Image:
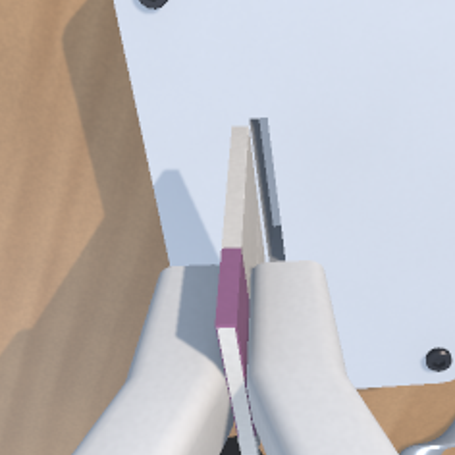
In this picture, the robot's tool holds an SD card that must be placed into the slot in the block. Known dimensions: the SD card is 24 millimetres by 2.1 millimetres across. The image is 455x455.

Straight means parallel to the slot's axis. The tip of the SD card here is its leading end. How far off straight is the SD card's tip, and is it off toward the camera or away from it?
14°, toward the camera
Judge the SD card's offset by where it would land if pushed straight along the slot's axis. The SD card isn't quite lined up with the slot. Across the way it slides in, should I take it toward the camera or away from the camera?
away
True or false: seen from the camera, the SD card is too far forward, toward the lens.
True
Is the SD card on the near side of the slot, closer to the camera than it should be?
Yes
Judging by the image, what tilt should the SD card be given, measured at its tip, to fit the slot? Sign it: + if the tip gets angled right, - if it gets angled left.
3°
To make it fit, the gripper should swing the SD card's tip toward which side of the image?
Right
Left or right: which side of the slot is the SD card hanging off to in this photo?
left
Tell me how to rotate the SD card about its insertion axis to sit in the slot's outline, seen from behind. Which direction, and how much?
Counterclockwise, 3 degrees
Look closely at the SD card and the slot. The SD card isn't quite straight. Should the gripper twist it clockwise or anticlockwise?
anticlockwise
